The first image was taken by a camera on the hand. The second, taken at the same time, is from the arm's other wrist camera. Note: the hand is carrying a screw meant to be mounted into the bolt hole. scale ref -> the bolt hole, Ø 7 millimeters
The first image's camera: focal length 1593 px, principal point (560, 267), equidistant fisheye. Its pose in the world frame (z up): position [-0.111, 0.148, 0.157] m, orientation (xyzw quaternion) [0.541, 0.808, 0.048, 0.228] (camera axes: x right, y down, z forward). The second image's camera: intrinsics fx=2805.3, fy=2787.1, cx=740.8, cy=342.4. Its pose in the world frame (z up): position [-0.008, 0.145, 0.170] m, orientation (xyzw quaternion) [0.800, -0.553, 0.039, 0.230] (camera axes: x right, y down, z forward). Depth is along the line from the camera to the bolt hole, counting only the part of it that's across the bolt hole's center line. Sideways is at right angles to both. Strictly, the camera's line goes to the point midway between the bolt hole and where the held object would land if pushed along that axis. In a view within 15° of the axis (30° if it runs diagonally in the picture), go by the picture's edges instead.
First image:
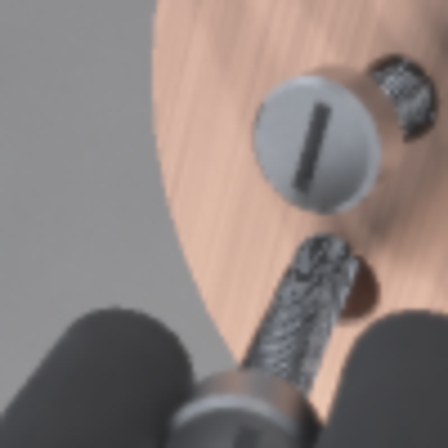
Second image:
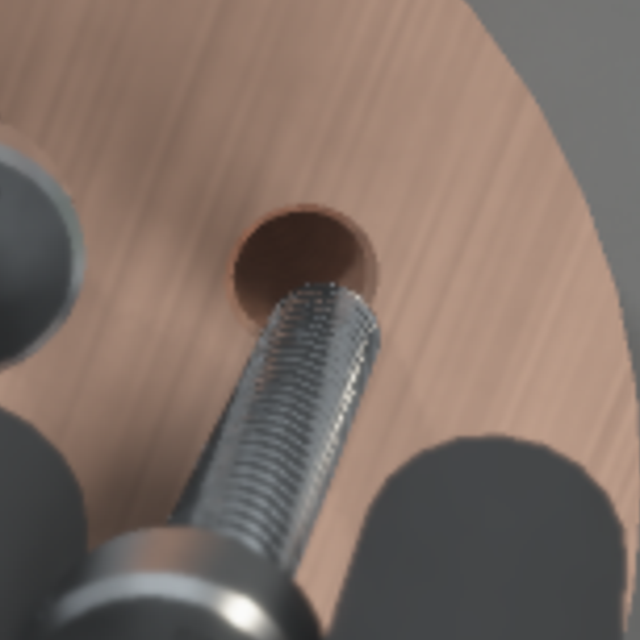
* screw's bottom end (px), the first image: (325, 261)
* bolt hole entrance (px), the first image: (341, 286)
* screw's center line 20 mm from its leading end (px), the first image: (291, 341)
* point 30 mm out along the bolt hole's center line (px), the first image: (175, 415)
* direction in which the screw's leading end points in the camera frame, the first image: [0.00, -0.33, 0.94]
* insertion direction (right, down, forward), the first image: [0.32, -0.32, 0.89]
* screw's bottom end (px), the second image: (325, 333)
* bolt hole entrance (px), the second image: (302, 277)
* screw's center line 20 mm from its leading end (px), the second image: (263, 476)
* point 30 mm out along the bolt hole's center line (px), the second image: (427, 491)
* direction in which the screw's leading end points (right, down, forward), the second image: [0.00, -0.33, 0.94]
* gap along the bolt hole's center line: 1.0 mm
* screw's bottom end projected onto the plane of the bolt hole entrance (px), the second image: (321, 327)
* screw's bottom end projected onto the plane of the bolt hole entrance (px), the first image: (329, 257)
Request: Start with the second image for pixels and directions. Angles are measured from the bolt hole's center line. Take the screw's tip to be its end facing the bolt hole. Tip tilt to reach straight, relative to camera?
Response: 9° toward the camera.
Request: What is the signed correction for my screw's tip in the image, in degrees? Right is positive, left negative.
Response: -16°
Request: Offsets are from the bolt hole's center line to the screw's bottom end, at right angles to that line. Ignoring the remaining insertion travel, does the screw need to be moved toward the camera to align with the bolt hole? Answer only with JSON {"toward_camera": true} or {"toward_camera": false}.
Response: {"toward_camera": true}
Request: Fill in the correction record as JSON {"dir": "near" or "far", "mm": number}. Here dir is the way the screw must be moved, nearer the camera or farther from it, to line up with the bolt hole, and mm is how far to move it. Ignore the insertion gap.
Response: {"dir": "near", "mm": 3.0}
